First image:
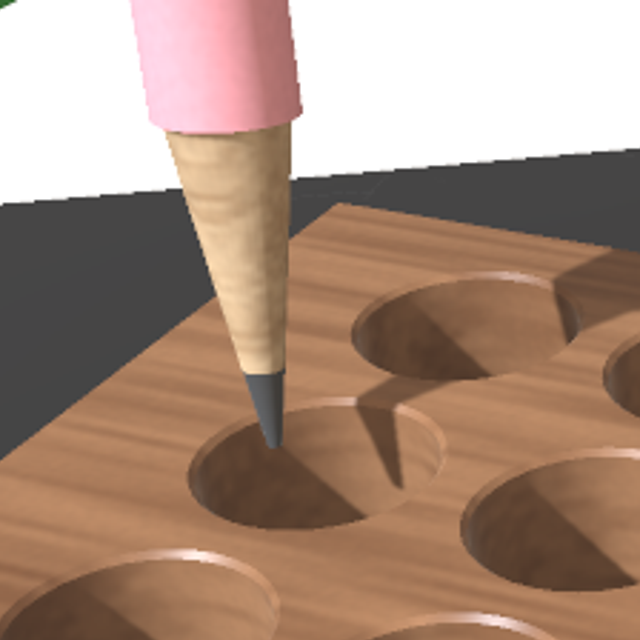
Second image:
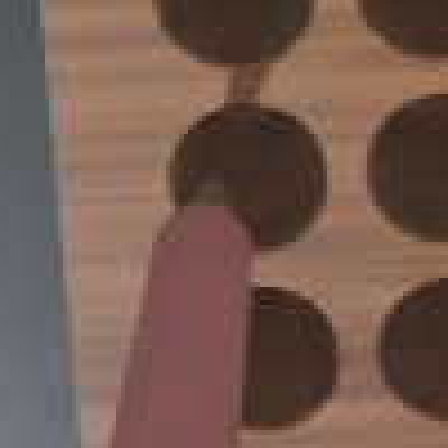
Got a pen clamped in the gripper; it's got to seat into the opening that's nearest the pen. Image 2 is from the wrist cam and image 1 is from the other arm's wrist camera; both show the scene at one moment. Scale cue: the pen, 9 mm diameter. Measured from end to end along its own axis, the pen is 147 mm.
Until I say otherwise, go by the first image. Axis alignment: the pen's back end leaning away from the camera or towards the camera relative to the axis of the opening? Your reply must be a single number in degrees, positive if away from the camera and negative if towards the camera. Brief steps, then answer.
Leading end at (275, 445)
20 mm back along its center line: (229, 135)
If it were straight, that would be at (212, 154)
The difference has a component of 20.8 px away from the camera
At about 6.58 px/mm, that's 20.8 / 6.58 = 3.2 mm
Its back end leans asin(3.2 / 20) = 9° that way, so its leading end points towards the camera
Answer: +9
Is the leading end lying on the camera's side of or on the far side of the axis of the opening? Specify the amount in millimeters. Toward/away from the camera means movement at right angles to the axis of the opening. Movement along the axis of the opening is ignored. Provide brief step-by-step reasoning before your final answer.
The first image: leading end at (275, 445), opening at (318, 460)
The second image: leading end at (215, 177), opening at (249, 178)
Let g be the gap along the axis, d the offset away from the first image's camera, and s the offset to the right in the first image
s ≈ -2.5 mm
In the first image it looks 1.4 mm out along the axis: 0.87 g + 0.5 d = 1.4
In the second image it looks -0.2 mm out along the axis: 0.46 g - 0.69 d - 0.55 s = -0.2
Solving: g = 0.2 mm, d = 2.4 mm
Answer: Far side, 2.4 mm
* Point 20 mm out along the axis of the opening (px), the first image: (260, 168)
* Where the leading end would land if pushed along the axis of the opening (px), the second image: (214, 176)
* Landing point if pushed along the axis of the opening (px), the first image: (275, 448)
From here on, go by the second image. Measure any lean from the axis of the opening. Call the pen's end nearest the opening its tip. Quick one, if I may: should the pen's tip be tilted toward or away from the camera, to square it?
Toward
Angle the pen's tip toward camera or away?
toward
